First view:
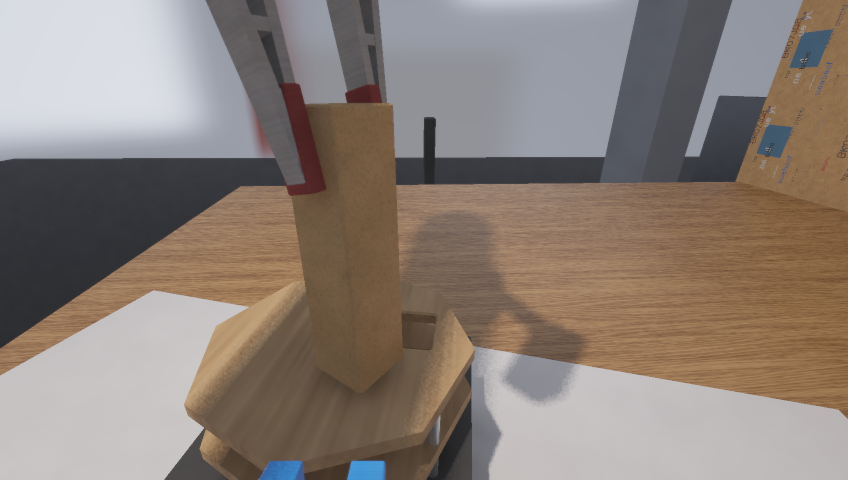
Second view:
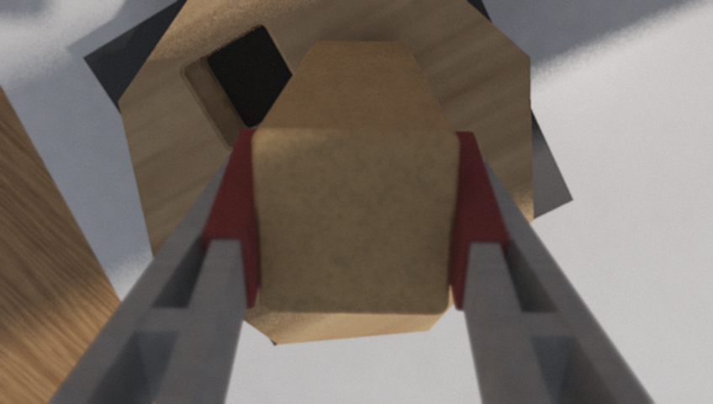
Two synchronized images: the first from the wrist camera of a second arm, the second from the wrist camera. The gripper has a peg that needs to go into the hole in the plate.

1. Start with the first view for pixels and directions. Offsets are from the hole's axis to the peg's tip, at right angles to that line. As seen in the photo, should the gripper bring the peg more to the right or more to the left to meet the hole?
It should bring it more to the right.

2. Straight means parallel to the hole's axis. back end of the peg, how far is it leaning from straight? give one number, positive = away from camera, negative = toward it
+1.7°

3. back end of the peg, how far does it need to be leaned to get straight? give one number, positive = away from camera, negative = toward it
-1.7°

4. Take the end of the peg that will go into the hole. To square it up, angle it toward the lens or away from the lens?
Away from the lens

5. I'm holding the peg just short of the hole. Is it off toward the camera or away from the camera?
It's off toward the camera.

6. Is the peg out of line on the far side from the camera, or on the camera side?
On the camera side, 24.3 mm.

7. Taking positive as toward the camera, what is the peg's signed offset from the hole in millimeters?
+24.3 mm

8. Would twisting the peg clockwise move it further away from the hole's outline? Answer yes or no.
Yes
